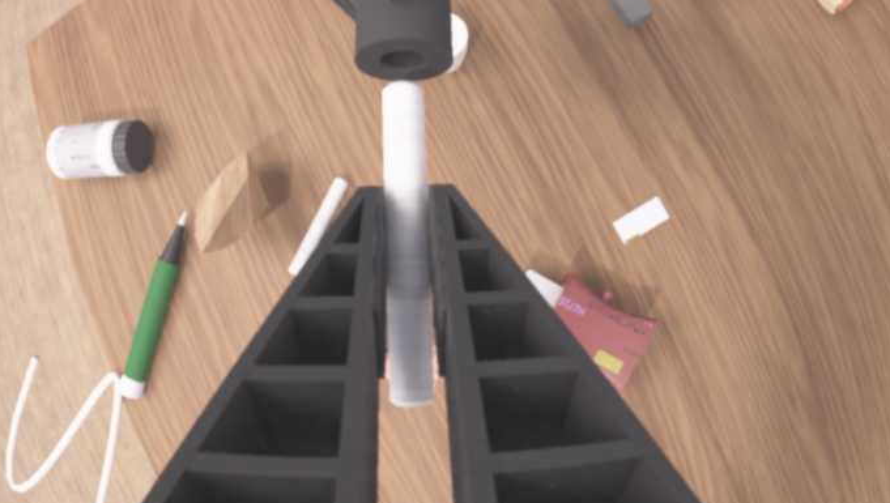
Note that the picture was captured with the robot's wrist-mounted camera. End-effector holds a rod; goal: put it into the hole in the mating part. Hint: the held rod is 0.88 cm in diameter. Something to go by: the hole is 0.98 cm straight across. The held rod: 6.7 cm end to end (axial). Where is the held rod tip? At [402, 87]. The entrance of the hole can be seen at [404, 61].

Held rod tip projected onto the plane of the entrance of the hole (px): [402, 58]
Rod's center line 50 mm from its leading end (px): [410, 319]
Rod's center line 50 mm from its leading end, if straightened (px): [403, 319]
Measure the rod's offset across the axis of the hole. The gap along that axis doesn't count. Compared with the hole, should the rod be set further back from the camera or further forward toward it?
Further back
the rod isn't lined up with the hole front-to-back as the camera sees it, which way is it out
forward, toward the camera
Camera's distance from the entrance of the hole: 13.0 cm
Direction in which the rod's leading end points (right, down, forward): [-0.03, -0.98, 0.21]
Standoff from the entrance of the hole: 7.1 mm
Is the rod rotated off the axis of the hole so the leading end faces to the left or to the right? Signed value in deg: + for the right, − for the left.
-1
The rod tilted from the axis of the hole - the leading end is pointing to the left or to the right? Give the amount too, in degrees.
Left, 1°
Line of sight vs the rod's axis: 66°
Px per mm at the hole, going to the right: 4.4
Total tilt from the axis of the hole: 2°
